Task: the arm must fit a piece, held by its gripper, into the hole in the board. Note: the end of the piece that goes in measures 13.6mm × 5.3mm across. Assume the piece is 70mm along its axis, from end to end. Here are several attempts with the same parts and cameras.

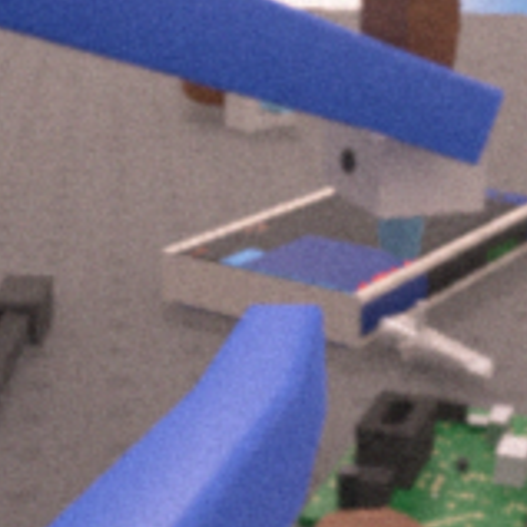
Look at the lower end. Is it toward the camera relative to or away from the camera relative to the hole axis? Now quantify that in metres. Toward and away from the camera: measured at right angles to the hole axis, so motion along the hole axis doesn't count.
toward, 0.006 m
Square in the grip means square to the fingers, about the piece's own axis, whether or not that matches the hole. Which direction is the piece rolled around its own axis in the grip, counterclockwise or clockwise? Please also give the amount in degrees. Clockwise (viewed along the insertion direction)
0°
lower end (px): [398, 252]
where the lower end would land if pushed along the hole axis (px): [390, 424]
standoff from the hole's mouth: 0.038 m

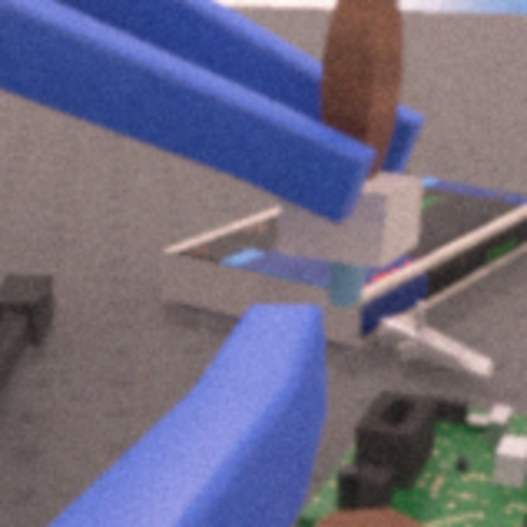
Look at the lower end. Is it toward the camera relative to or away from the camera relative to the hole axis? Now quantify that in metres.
away, 0.008 m
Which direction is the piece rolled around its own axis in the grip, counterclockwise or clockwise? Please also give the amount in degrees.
0°
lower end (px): [345, 301]
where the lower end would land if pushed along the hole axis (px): [342, 396]
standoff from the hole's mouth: 0.022 m

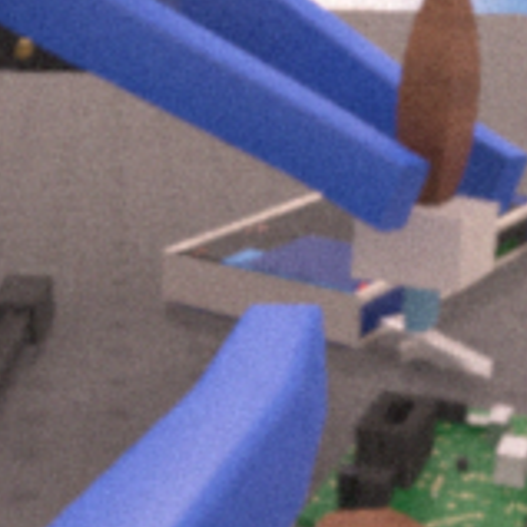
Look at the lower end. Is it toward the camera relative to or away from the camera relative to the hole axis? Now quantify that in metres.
away, 0.001 m
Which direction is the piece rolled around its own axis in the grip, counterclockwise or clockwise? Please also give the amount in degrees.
counterclockwise, 18°
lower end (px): [419, 327]
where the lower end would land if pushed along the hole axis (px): [415, 410]
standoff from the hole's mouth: 0.019 m

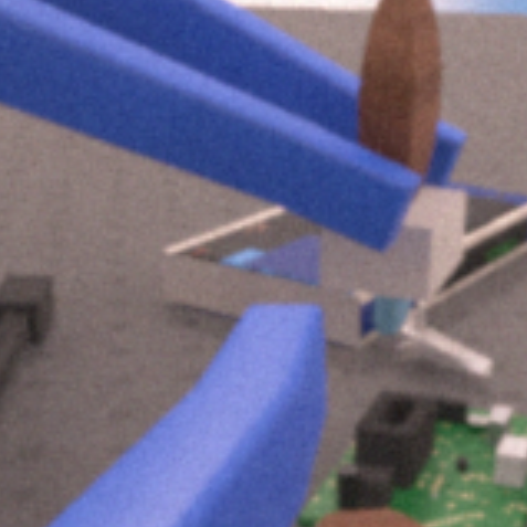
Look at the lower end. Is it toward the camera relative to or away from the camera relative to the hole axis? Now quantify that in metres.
toward, 0.002 m
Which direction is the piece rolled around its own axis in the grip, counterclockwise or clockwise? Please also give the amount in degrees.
0°
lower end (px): [391, 325]
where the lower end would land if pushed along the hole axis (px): [387, 415]
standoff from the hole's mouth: 0.021 m

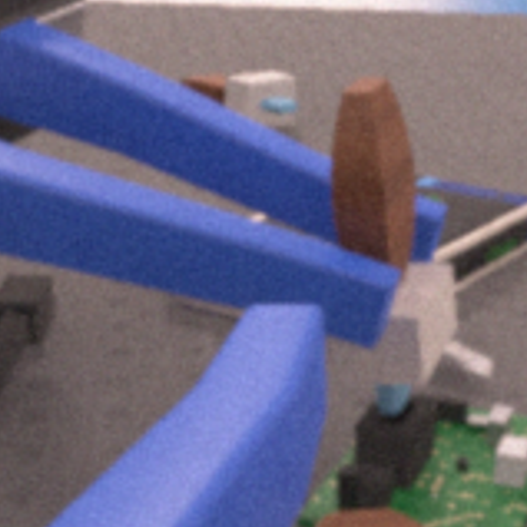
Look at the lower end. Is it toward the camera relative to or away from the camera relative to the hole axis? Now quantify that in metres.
away, 0.002 m
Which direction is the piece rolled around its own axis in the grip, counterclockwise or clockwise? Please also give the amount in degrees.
0°
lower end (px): [395, 401]
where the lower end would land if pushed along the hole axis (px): [395, 408]
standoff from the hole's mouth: 0.002 m

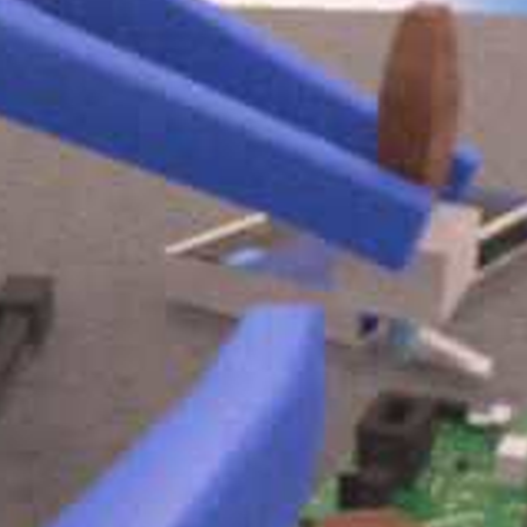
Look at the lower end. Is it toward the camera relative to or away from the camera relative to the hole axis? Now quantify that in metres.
toward, 0.004 m
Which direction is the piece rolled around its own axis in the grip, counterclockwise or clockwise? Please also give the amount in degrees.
0°
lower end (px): [402, 342]
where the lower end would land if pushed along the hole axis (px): [398, 419]
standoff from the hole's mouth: 0.018 m

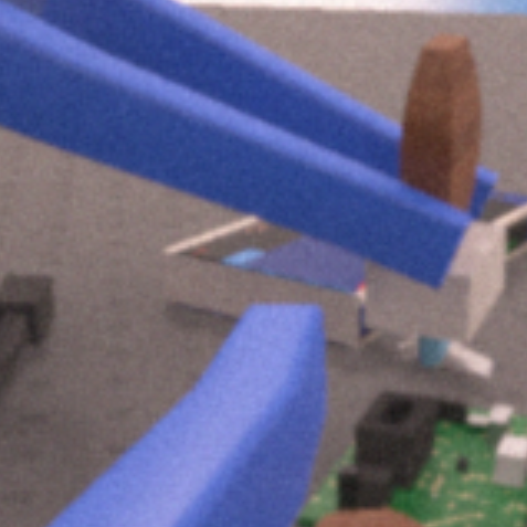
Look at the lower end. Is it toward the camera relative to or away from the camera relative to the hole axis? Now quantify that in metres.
away, 0.008 m
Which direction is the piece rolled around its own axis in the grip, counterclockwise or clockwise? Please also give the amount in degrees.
clockwise, 6°
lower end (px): [434, 354]
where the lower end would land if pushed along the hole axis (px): [432, 398]
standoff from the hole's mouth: 0.010 m
